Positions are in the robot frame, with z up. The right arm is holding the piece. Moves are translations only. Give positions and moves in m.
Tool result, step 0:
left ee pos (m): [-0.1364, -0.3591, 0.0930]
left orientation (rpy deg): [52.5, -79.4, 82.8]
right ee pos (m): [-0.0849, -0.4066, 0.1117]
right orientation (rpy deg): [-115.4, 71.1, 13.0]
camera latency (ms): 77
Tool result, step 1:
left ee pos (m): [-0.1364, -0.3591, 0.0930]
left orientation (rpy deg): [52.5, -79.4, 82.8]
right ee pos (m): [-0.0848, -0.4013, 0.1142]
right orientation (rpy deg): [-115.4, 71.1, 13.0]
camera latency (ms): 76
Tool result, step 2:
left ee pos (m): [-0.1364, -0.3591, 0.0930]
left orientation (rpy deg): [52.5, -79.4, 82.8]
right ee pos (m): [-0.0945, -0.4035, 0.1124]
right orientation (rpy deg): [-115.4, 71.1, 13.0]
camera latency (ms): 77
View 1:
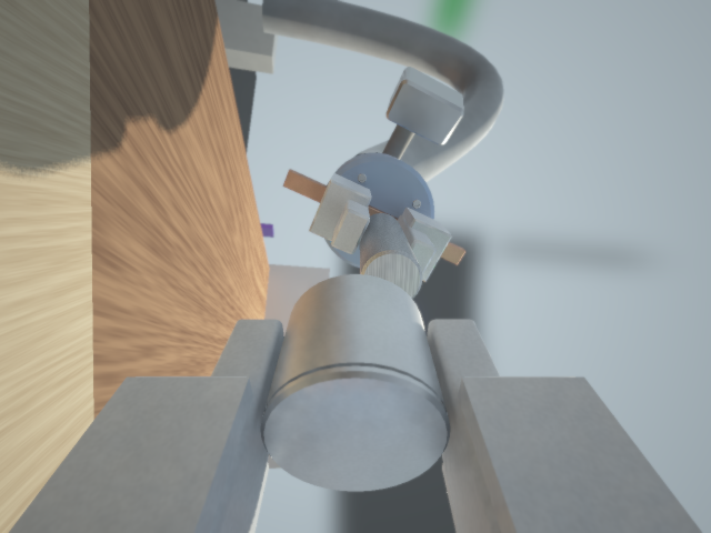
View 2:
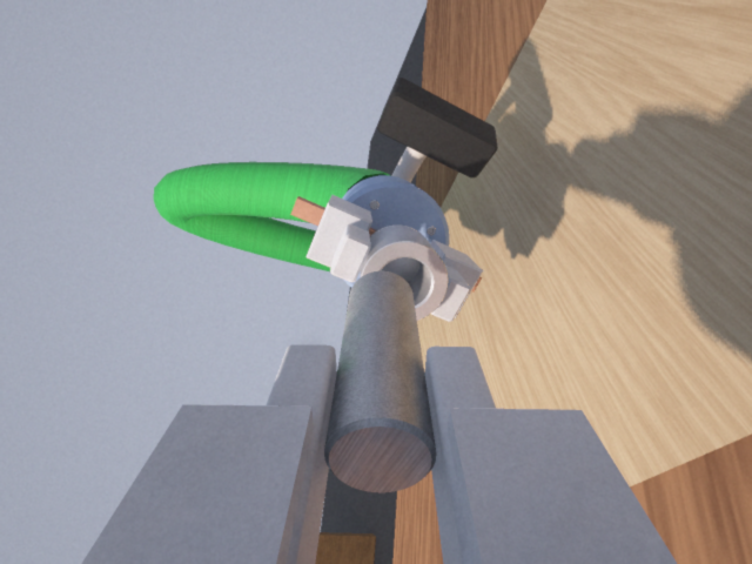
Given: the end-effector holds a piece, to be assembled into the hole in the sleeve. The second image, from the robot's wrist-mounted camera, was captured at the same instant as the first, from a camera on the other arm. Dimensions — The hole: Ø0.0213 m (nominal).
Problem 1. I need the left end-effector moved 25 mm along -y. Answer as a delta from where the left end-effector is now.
[0.0000, -0.0250, 0.0000]
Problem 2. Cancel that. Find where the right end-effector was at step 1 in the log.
[-0.0848, -0.4013, 0.1142]
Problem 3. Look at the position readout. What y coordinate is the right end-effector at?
-0.4035 m
